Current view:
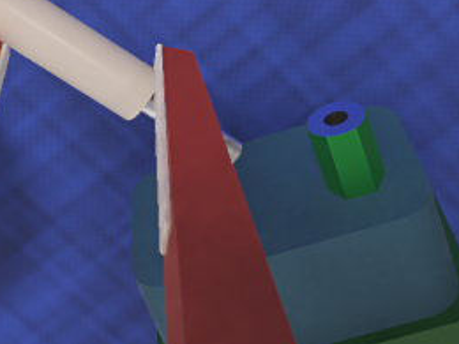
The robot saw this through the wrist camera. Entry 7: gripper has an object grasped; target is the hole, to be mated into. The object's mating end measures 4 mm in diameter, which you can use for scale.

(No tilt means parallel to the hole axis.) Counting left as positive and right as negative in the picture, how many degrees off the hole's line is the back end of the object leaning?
34°

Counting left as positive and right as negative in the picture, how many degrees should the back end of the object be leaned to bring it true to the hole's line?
-34°

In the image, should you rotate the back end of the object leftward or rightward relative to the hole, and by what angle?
Rightward, 34°

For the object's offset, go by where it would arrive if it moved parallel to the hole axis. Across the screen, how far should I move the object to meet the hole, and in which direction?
17 mm to the right

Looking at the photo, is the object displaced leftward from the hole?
Yes

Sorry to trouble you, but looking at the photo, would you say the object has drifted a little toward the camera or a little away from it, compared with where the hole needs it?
toward

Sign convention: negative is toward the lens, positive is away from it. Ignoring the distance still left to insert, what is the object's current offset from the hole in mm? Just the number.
-16
